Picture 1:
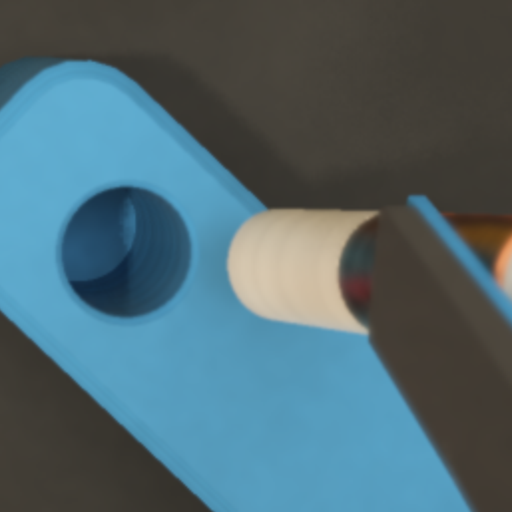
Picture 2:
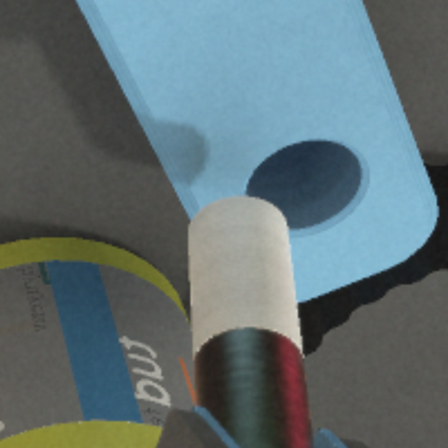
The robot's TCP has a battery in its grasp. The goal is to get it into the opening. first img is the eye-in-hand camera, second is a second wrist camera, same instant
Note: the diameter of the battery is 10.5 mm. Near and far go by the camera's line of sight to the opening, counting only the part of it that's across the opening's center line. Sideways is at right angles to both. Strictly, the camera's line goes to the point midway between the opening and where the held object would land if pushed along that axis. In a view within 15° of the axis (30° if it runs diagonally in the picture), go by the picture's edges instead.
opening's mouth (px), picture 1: (128, 252)
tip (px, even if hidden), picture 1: (277, 264)
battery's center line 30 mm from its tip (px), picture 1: (452, 280)
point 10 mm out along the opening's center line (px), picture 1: (150, 266)
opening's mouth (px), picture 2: (304, 189)
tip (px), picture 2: (236, 230)
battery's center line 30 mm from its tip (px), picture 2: (253, 428)
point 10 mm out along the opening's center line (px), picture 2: (330, 242)
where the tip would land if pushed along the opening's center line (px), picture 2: (212, 170)
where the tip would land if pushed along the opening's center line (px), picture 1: (243, 249)
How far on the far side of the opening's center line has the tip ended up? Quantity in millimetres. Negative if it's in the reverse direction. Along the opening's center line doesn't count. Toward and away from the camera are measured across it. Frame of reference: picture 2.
-8
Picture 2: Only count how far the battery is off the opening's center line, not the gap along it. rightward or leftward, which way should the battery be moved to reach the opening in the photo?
rightward
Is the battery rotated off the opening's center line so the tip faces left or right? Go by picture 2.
right
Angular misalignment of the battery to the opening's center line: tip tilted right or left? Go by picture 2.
right
